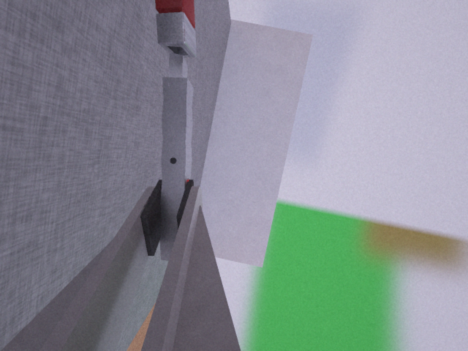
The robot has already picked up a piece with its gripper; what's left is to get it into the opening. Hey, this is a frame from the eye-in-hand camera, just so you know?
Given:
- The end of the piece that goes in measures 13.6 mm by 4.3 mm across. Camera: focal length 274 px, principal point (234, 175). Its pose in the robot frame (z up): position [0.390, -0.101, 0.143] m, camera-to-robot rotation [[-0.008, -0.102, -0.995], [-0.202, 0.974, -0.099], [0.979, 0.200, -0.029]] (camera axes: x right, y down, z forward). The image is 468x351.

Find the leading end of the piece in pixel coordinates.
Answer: (179, 59)
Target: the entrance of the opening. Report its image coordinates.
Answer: (178, 51)
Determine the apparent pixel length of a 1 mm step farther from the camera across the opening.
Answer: 0.8
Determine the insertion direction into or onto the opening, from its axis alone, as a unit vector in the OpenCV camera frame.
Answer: [-0.03, -0.99, -0.17]
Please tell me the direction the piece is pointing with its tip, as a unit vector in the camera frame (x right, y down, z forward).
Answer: [0.03, -1.00, -0.06]
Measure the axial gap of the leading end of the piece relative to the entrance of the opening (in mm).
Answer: 3 mm
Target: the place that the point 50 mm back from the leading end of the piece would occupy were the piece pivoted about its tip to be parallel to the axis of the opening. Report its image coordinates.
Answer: (186, 192)
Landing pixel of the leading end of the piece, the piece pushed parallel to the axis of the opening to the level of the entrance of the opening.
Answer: (178, 51)
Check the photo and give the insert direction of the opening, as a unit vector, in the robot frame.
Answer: [0.27, -0.94, -0.22]
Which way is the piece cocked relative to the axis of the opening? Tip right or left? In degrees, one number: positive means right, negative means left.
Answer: 4.4
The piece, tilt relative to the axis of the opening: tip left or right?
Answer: right
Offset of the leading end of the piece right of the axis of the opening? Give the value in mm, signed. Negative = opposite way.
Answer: 0
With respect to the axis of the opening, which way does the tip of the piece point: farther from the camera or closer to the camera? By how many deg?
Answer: farther, 5.3 degrees
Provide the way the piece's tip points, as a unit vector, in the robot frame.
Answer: [0.16, -0.97, -0.17]
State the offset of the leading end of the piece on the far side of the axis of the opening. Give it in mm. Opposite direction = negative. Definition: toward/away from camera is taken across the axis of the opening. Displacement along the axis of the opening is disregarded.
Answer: 0
